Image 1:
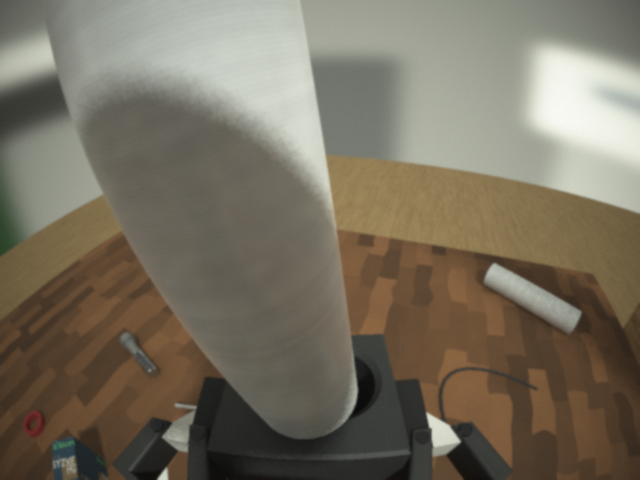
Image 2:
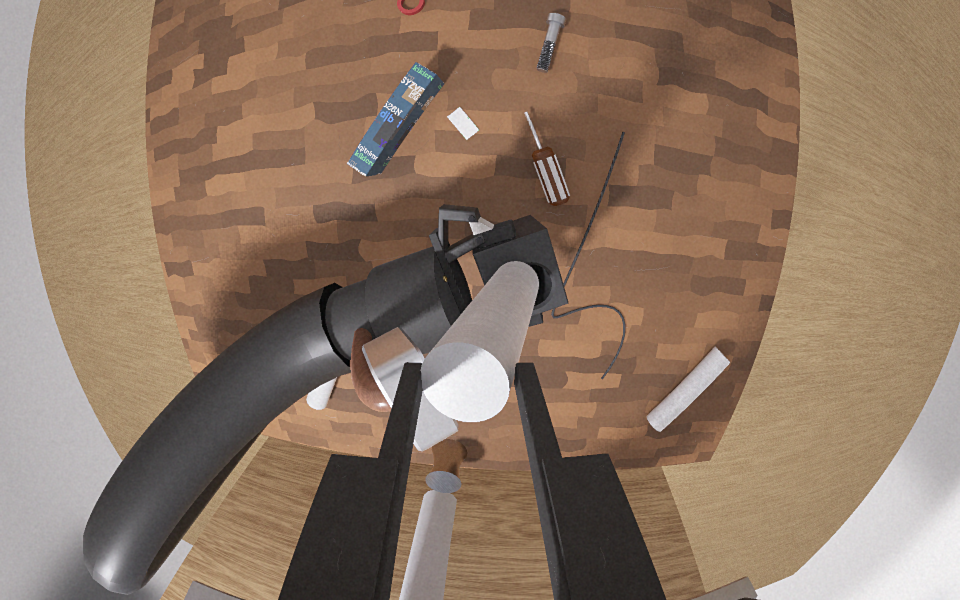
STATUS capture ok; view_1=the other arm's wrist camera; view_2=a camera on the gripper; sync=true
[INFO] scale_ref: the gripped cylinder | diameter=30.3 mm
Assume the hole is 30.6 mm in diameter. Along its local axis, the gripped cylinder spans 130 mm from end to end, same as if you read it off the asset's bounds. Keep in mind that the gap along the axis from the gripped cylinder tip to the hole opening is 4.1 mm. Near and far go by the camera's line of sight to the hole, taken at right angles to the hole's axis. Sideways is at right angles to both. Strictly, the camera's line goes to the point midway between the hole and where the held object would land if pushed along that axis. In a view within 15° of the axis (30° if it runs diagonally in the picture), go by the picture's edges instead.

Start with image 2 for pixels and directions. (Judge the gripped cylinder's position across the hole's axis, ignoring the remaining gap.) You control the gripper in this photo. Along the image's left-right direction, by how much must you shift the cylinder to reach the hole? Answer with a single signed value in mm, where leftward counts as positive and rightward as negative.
-8.0 mm
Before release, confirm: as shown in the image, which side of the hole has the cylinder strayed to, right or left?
Left
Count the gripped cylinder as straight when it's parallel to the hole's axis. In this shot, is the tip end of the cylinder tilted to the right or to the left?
It's tilted to the right.
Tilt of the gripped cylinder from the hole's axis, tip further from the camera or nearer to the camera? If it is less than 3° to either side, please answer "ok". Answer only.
Further
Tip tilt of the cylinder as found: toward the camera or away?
As found, the tip is tilted 10° away from the camera.
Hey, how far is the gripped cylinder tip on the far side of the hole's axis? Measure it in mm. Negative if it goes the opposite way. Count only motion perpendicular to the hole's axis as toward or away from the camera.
-7.9
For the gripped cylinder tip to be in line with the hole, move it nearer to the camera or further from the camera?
Further
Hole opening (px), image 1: [329, 378]
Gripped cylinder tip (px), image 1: [305, 391]
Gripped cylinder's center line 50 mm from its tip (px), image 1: [251, 268]
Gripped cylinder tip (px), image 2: [516, 283]
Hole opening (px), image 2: [530, 286]
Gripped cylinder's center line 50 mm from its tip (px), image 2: [503, 307]
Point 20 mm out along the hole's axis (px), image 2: [535, 297]
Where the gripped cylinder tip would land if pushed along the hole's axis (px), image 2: [515, 281]
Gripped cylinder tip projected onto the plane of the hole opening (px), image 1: [306, 399]
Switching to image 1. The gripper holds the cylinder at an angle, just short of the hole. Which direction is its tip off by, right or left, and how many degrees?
Right, 9 degrees
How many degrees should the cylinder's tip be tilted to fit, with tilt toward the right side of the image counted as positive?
-9°
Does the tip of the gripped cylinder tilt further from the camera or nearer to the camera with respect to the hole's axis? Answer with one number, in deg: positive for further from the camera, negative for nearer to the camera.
13
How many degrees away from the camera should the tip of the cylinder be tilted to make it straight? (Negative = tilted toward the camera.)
-13°
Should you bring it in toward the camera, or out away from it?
Out away from it
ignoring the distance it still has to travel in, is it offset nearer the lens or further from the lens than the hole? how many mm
nearer the lens, 8.5 mm
